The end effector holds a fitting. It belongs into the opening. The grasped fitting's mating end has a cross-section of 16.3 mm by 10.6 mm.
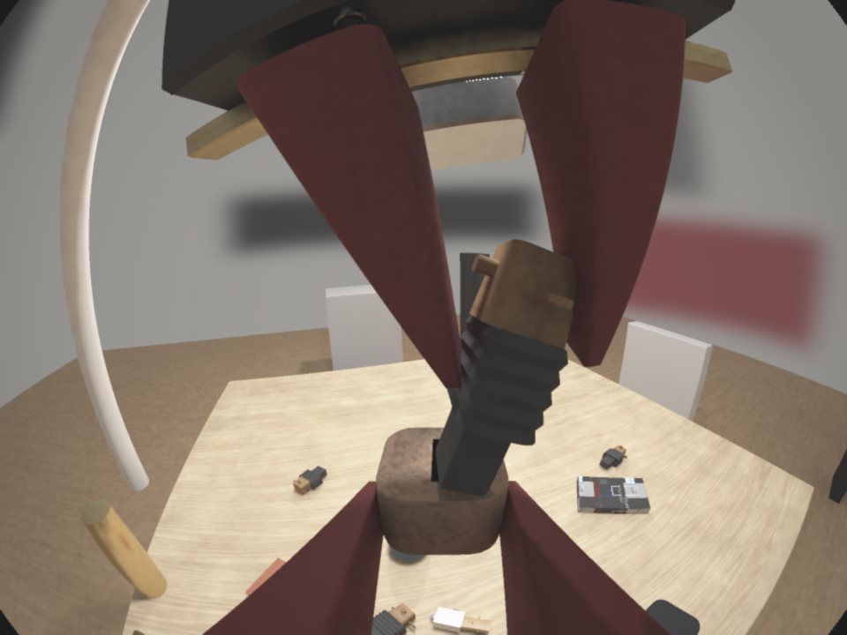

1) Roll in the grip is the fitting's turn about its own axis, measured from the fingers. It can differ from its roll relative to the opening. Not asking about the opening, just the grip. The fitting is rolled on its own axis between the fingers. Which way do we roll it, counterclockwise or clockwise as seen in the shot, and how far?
Clockwise, 11°

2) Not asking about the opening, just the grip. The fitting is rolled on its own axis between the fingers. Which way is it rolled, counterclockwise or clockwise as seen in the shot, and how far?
Counterclockwise, 11°

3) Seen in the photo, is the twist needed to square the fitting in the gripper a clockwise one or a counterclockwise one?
It's a clockwise twist.

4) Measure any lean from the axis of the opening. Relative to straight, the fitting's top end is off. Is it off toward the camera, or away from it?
away

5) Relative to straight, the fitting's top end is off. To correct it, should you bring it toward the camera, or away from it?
toward

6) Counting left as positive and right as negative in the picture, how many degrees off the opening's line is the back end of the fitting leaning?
-18°

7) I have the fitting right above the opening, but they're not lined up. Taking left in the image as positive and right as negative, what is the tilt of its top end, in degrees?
-18°

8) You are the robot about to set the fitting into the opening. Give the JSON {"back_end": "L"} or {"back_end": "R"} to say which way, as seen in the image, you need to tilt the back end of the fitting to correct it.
{"back_end": "L"}

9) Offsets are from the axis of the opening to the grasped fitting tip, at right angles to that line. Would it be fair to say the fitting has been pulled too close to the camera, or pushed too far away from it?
pulled

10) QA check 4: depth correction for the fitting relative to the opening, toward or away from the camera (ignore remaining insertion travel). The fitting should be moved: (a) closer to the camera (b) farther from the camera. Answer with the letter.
b

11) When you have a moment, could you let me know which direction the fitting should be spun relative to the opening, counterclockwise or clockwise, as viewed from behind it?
Clockwise

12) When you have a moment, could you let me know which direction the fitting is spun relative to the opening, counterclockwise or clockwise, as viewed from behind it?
Counterclockwise
